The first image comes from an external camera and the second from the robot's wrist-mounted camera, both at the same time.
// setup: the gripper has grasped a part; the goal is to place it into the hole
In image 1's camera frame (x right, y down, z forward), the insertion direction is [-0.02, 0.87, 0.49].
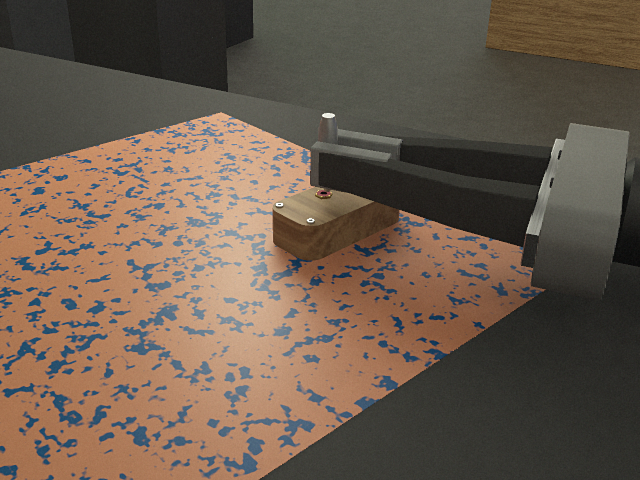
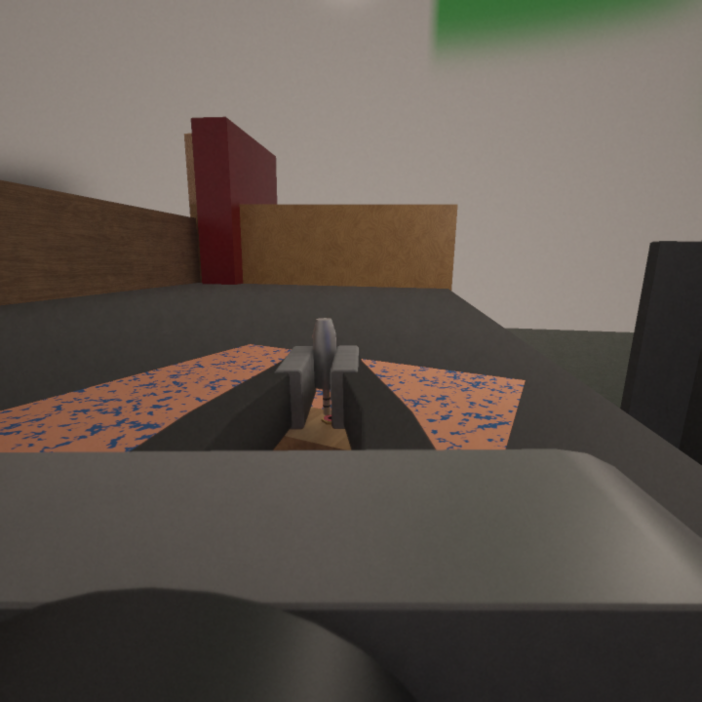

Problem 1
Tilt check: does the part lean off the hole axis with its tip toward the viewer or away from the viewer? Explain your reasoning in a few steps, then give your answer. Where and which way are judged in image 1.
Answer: If it were straight, the part would be seen about 65° from end-on
It's seen about 63° from end-on
Its back end leans 65 - 63 = 2° toward the viewer, so its tip points away from the viewer
So: Away

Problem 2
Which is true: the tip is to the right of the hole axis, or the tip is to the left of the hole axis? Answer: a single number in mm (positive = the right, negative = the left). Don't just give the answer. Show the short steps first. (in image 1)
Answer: Tip at (327, 191), hole at (323, 193)
Gap along the axis ≈ 2.7 mm
Pushed straight in, it lands at (327, 195)
Its miss has a component of 3.4 px to the right
Scale that way ≈ 1.77 px/mm
Offset = 3.4 / 1.77 = 1.9 mm
So: 1.9

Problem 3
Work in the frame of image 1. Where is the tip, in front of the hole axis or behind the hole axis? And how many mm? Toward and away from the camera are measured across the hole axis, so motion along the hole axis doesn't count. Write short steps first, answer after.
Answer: Image 1: tip at (327, 191), hole at (323, 193)
Image 2: tip at (327, 414), hole at (331, 418)
Let g be the gap along the axis, d the offset away from image 1's camera, and s the offset to the right in image 1
s ≈ 1.9 mm
In image 1 it looks 1.2 mm out along the axis: 0.9 g + 0.43 d = 1.2
In image 2 it looks -2.3 mm across the axis (right is positive): 0.96 d + 0.29 s = -2.3
Solving: g = 2.8 mm, d = -3.0 mm
So: In front, 3.0 mm
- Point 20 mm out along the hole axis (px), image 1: (324, 160)
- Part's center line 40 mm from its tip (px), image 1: (328, 124)
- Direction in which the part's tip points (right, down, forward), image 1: [-0.01, 0.86, 0.51]
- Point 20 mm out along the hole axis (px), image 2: (332, 377)
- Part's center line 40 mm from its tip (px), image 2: (324, 330)
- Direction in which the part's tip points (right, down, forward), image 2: [0.02, 0.97, 0.24]
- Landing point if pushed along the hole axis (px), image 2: (327, 420)
